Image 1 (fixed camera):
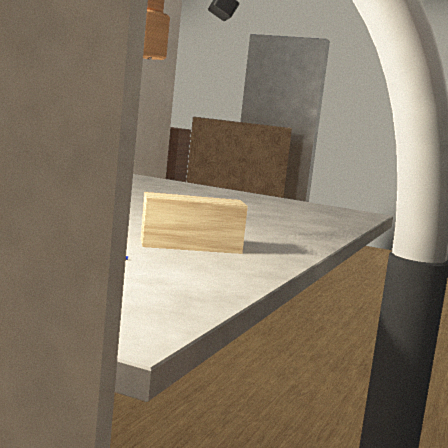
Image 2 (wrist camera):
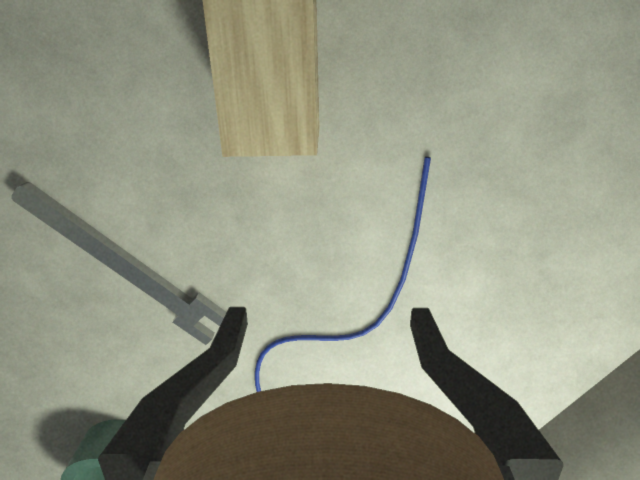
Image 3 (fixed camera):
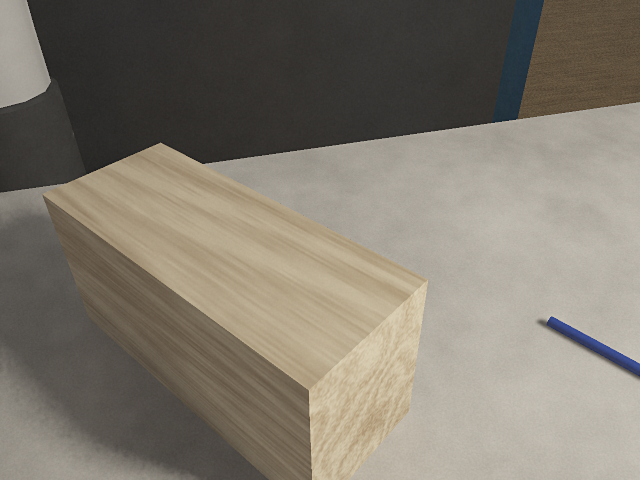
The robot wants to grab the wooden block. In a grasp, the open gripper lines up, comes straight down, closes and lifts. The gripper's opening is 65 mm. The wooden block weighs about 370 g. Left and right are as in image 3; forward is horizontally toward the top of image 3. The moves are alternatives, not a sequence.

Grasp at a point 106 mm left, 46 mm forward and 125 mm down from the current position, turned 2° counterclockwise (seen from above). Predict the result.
It's held firmly, and lifts cleanly.

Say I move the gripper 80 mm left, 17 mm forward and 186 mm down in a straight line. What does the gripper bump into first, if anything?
The wooden block

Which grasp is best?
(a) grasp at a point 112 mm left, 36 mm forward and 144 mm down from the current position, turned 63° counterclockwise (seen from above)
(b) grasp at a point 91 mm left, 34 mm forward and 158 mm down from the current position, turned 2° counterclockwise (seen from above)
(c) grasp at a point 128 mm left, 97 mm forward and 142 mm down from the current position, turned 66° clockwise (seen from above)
(b)
